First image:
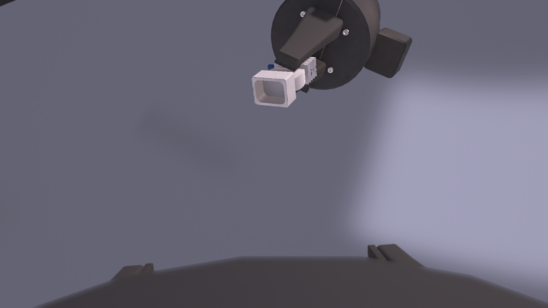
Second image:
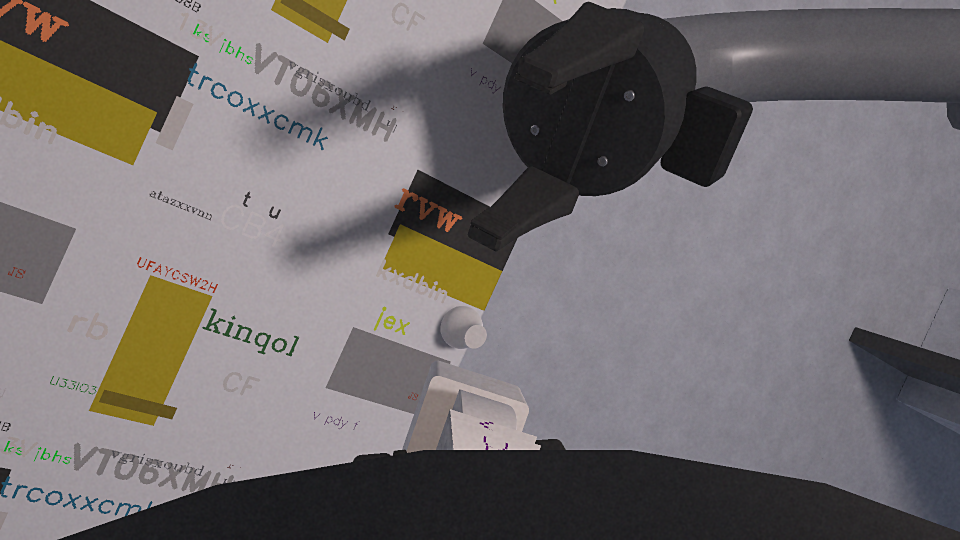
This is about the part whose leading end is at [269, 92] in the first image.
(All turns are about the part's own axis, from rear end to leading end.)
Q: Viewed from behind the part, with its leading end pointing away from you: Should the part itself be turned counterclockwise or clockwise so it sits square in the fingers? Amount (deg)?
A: counterclockwise, 23 degrees
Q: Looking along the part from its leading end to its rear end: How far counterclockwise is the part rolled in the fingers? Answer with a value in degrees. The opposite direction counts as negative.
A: 23
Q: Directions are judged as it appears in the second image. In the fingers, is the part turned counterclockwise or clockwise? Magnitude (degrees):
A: clockwise, 23 degrees
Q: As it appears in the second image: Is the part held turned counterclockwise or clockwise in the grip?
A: clockwise
